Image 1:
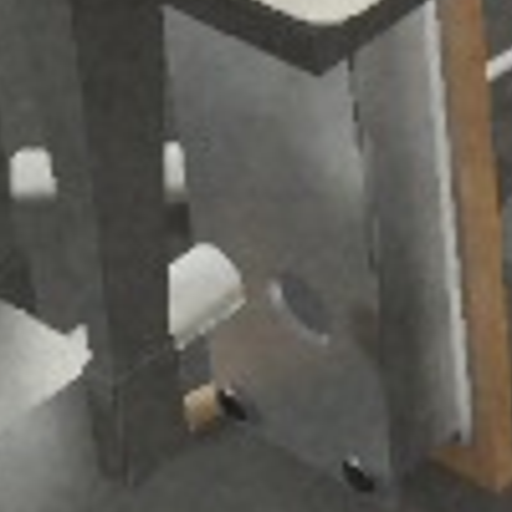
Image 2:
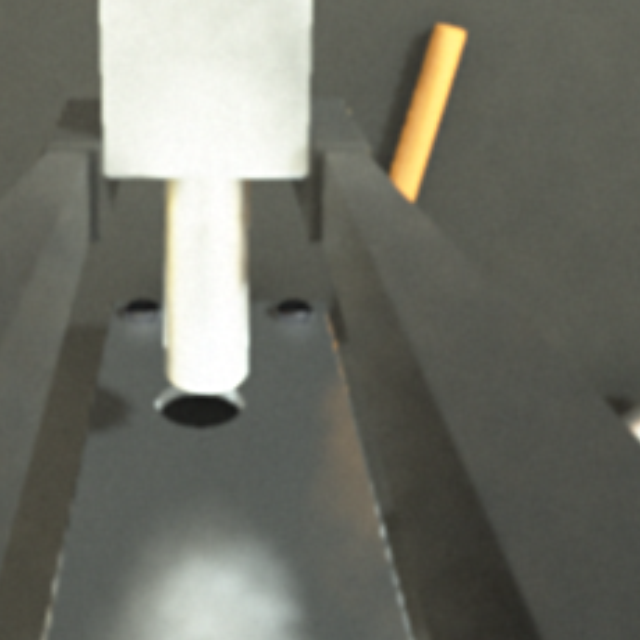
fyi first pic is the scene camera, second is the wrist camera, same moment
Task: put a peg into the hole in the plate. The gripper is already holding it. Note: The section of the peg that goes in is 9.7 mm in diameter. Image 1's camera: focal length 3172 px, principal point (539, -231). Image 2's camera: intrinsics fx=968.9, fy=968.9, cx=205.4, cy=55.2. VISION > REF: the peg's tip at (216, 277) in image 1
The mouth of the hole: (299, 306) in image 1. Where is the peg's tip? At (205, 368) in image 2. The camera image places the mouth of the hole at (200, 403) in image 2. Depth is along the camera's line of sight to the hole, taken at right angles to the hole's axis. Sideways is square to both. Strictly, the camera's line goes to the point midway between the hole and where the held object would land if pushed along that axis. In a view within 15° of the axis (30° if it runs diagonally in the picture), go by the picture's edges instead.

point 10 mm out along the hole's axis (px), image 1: (247, 346)
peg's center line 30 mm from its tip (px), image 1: (46, 395)
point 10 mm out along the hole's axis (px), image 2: (200, 335)
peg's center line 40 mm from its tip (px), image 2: (205, 41)
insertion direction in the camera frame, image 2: [0.00, 0.98, 0.21]
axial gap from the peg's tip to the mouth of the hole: 13.1 mm
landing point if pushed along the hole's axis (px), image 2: (205, 465)
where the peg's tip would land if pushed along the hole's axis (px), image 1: (285, 226)
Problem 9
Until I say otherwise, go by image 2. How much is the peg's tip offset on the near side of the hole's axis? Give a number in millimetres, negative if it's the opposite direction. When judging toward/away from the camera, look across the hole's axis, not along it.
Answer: +13.7
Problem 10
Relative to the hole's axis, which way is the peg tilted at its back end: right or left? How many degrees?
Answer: 0°
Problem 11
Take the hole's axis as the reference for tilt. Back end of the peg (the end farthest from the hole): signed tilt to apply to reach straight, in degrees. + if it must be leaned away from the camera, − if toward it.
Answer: 2°
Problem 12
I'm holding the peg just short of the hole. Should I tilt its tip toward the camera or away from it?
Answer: Toward the camera.
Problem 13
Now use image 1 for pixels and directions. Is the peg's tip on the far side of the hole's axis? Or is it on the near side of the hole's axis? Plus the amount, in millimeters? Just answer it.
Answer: near side, 9.6 mm
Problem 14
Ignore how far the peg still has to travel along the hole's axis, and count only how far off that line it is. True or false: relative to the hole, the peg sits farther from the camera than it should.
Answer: False
